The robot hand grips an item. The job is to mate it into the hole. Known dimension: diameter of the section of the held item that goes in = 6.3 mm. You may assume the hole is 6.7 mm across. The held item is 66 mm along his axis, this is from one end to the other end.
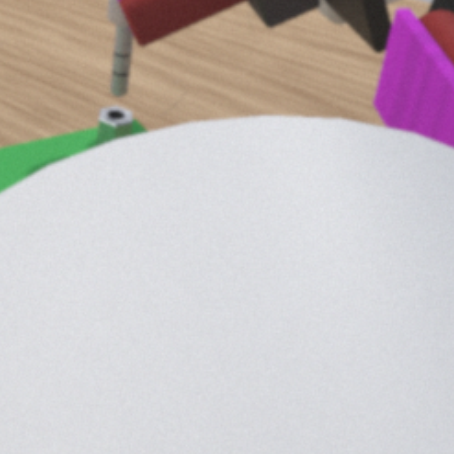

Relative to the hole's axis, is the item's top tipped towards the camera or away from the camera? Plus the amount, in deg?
0°
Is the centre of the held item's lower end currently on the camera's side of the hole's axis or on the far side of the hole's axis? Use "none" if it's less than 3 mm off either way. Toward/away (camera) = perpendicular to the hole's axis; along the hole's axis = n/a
none
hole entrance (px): (116, 114)
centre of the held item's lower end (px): (118, 93)
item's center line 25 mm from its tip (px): (124, 31)
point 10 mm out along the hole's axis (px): (118, 91)
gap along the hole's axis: 9 mm
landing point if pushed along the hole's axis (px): (116, 114)
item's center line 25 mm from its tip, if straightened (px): (124, 31)
